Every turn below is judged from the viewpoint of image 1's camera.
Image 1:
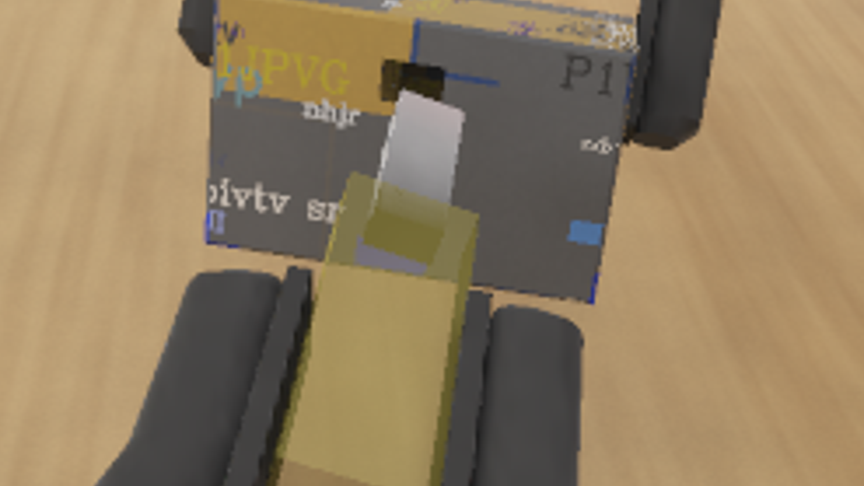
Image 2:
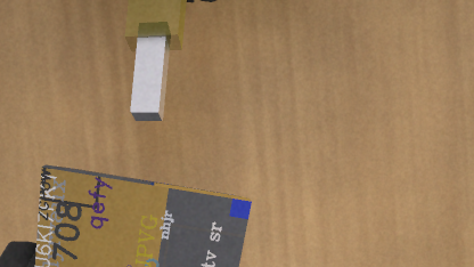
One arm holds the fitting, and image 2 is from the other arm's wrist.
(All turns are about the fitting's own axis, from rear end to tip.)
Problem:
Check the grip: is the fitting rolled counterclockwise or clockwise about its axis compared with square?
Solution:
clockwise
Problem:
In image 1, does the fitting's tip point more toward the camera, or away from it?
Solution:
away
